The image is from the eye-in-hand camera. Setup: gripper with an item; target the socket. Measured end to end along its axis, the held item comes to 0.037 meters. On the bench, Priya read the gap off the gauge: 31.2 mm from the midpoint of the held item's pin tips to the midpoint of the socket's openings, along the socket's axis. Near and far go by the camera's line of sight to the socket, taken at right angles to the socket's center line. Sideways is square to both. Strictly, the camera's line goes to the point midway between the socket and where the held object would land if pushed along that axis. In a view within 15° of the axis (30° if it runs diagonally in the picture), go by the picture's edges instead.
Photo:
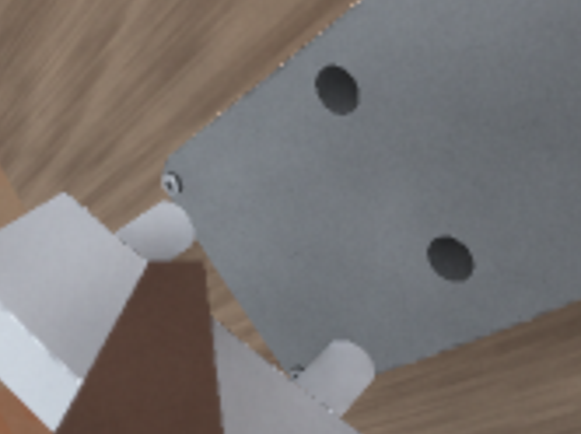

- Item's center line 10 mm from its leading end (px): (221, 325)
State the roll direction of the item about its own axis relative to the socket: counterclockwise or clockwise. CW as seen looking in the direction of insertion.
Counterclockwise
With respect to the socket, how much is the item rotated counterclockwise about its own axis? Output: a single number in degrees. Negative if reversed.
25
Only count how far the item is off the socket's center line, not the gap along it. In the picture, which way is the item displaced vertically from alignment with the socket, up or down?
Down
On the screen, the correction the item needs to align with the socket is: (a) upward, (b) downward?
(a) upward
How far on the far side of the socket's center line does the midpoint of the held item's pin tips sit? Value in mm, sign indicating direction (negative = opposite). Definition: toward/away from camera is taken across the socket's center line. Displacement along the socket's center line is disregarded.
8.4
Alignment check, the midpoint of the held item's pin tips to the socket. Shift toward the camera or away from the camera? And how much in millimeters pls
8.4 mm toward
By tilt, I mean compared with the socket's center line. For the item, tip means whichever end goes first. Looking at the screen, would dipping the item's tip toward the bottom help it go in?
Yes
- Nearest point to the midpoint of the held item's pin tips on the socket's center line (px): (282, 262)
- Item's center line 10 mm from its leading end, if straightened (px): (218, 323)
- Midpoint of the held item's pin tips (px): (261, 291)
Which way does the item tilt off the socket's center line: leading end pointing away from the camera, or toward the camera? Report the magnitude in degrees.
2° away
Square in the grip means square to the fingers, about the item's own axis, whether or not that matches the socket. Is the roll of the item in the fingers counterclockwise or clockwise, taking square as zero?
Clockwise
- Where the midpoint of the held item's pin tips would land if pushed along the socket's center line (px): (372, 204)
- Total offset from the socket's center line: 8.6 mm
